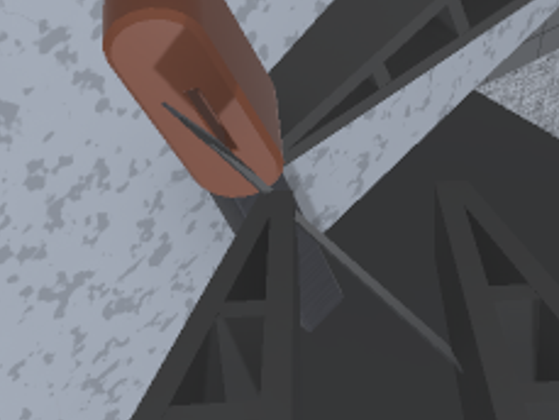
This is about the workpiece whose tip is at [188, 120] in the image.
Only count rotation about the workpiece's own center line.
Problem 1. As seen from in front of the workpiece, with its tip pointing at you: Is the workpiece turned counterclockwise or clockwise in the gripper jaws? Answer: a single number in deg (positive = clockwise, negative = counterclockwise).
33
